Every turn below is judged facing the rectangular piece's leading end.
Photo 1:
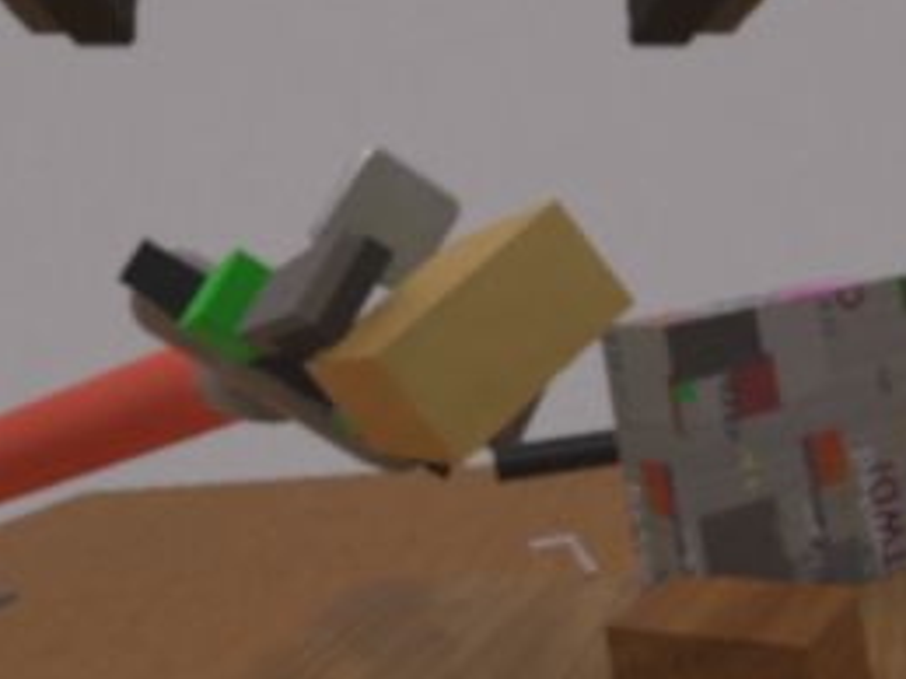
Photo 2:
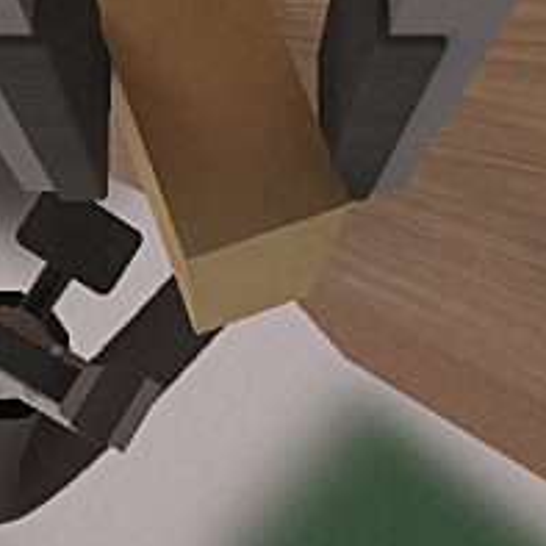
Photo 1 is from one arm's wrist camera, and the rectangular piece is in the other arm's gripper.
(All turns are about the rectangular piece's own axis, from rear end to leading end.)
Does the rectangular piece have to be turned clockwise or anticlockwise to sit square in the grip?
anticlockwise
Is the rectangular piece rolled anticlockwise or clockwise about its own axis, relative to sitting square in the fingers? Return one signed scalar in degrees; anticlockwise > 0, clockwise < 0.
-20
